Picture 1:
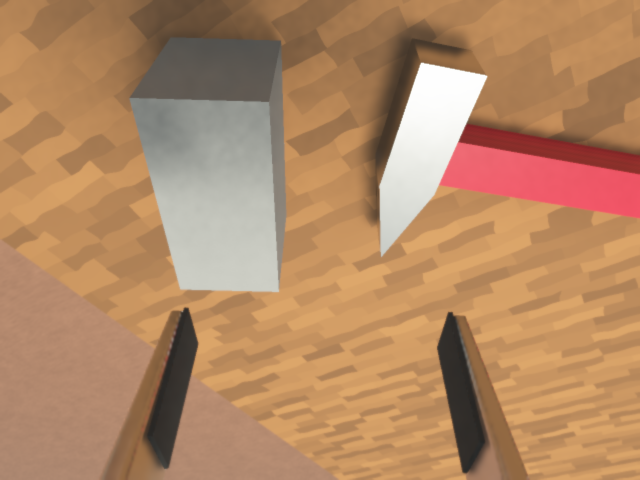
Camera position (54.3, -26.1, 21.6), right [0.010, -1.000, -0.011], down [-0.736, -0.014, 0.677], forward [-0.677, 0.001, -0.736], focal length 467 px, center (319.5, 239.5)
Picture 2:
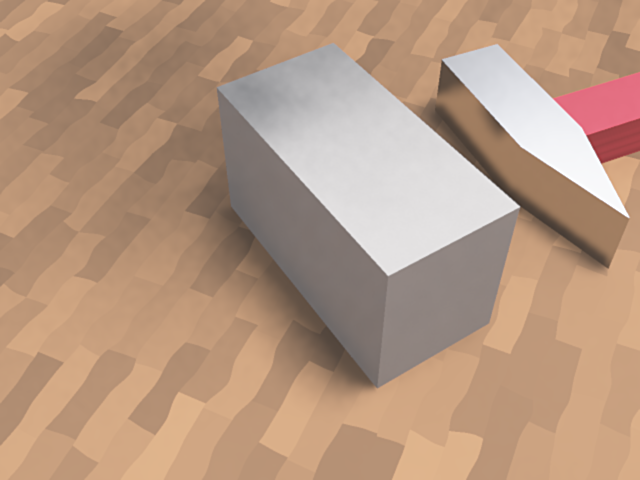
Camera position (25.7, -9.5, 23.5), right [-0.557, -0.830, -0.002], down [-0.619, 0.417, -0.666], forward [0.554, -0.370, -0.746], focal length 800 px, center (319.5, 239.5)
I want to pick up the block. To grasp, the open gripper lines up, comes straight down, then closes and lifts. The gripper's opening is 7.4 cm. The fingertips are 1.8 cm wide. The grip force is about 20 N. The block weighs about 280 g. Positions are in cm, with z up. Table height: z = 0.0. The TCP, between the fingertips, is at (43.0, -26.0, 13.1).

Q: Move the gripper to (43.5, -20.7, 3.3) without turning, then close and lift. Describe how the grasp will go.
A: It's held firmly, and lifts cleanly.

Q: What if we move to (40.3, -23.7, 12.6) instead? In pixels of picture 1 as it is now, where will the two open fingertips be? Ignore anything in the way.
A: (143, 360) and (357, 363)

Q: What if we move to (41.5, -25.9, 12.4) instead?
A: (200, 336) and (425, 339)
